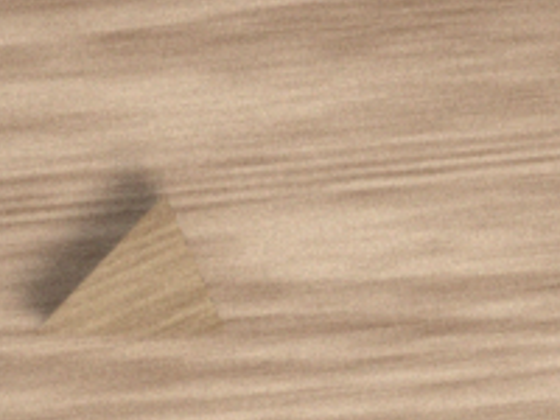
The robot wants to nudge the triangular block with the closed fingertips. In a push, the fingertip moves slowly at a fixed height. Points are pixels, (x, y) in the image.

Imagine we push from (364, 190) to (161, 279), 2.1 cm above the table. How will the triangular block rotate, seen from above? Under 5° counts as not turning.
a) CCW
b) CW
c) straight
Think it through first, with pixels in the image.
In the image, it goes mostly left.
The center of mass is at (143, 286).
The push's line passes through the center of mass.
Pushing left, through the center of mass, slides it with almost no turn.
Answer: c
